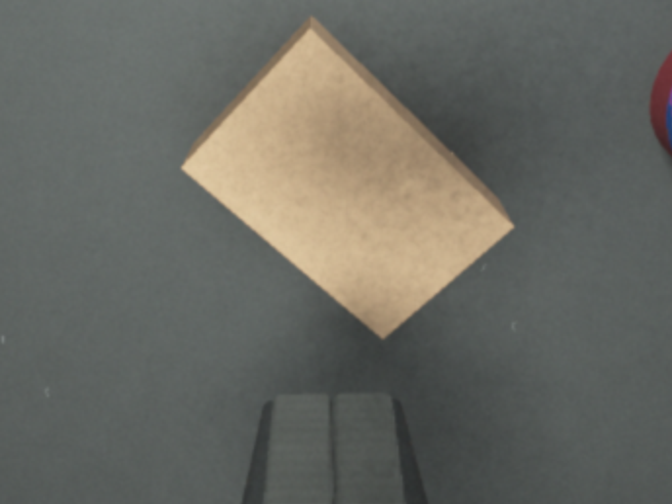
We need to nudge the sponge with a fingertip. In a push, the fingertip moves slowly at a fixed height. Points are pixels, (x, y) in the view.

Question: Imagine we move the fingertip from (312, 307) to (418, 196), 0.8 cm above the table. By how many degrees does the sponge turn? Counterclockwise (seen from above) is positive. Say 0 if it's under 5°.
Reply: 46
